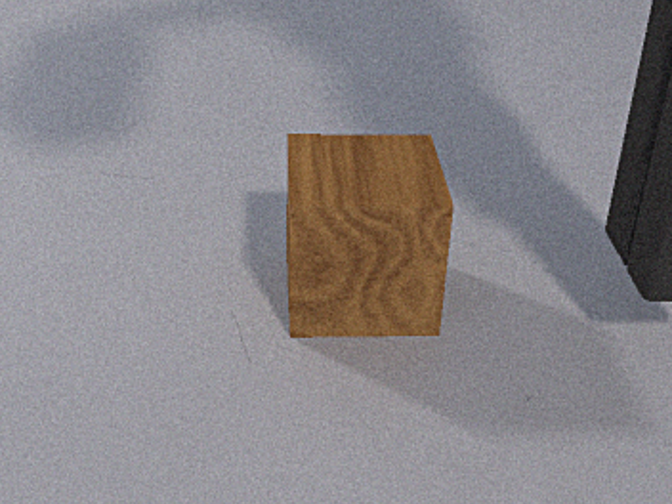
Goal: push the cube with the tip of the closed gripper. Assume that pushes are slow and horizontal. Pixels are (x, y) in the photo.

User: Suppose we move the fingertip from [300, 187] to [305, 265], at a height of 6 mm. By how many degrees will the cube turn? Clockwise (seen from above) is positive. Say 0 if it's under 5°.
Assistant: -37
